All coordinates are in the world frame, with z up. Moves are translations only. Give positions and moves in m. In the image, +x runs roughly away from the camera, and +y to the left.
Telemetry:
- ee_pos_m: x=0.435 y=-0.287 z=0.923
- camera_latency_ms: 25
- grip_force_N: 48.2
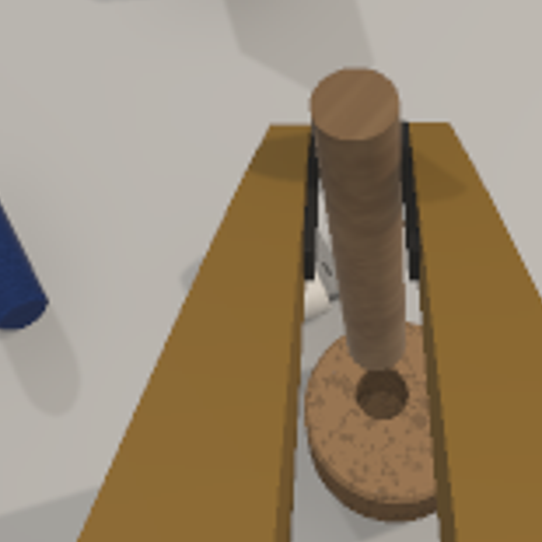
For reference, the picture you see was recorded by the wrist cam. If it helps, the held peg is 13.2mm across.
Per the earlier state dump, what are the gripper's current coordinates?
x=0.435 y=-0.287 z=0.923

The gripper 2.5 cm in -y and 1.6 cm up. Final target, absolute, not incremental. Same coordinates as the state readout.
x=0.435 y=-0.312 z=0.939

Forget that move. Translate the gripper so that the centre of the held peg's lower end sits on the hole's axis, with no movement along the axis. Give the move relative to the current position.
x=0.002 y=-0.002 z=0.000
